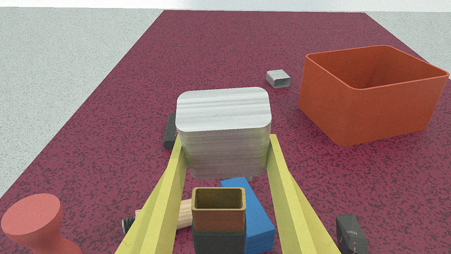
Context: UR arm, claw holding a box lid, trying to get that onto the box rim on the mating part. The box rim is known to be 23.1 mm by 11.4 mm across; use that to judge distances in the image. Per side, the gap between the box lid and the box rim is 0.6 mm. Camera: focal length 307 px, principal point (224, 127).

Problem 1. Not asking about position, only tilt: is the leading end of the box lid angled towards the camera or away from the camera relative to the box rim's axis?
Away

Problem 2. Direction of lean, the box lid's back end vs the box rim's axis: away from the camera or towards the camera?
Towards

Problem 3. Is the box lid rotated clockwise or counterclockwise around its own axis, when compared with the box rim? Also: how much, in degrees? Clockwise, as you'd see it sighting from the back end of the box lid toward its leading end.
1° counterclockwise

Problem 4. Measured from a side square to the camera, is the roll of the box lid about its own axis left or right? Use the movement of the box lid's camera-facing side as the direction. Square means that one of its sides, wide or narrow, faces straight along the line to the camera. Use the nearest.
Left

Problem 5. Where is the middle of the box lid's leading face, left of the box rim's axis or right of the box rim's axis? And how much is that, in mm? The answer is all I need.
3.7 mm right

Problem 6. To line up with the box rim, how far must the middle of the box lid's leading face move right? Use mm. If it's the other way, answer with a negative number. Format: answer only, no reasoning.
-3.7

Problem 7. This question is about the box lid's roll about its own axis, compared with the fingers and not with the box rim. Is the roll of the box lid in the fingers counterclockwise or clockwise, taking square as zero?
Counterclockwise

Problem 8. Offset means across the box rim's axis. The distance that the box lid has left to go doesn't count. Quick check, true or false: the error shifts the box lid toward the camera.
True
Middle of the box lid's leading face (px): (227, 159)
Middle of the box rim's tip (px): (218, 198)
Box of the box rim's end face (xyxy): [190, 187, 246, 210]
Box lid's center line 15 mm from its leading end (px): (225, 135)
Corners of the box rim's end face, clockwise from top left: (192, 187), (244, 187), (246, 210), (190, 210)
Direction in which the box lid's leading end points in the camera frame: [0.06, 0.60, 0.80]
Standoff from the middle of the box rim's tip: 27.6 mm
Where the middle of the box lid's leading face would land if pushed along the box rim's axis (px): (227, 200)
